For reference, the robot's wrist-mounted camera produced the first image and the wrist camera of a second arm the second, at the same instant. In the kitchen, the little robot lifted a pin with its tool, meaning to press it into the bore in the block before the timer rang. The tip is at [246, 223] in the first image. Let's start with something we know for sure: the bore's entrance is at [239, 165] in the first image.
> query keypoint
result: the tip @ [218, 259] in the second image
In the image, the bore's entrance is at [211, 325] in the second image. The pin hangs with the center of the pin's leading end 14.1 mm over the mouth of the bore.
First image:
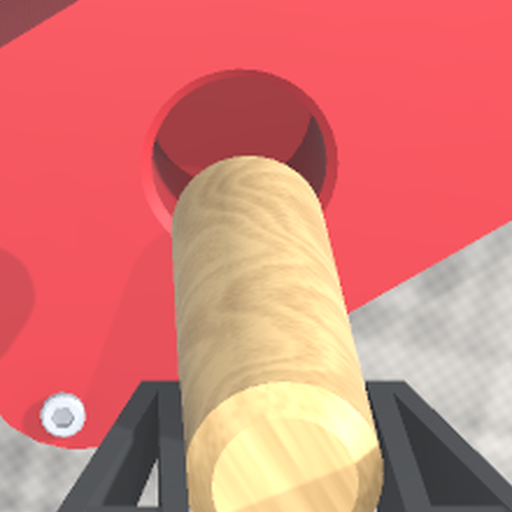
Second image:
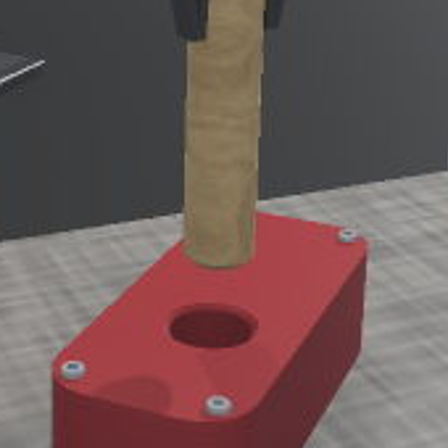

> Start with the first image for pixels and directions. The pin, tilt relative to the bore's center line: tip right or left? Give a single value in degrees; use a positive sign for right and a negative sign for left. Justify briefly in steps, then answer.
Tip at [246, 223]
50 mm back along its center line: [277, 431]
If it were straight, that would be at [278, 431]
The difference has a component of 0.9 px left
At about 14.51 px/mm, that's 0.9 / 14.51 = 0.1 mm
Its rear end leans asin(0.1 / 50) = 0° that way
Final answer: 0
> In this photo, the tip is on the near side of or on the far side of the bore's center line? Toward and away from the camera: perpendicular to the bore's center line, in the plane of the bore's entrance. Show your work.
The first image: tip at [246, 223], bore at [239, 165]
The second image: tip at [218, 259], bore at [211, 325]
Let g be the gap along the axis, d the offset away from the first image's camera, and s the offset to the right in the first image
s ≈ -0.1 mm
In the first image it looks 5.1 mm out along the axis: 0.27 g + 0.96 d = 5.1
In the second image it looks 11.9 mm out along the axis: 0.88 g - 0.32 d + 0.34 s = 11.9
Solving: g = 14.1 mm, d = 1.4 mm
Final answer: far side
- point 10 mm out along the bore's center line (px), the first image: [243, 195]
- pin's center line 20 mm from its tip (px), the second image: [221, 157]
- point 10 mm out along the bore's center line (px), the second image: [212, 276]
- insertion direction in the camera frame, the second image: [-0.03, 0.96, 0.28]
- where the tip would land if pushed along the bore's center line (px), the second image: [215, 327]
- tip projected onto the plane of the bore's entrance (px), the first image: [240, 180]
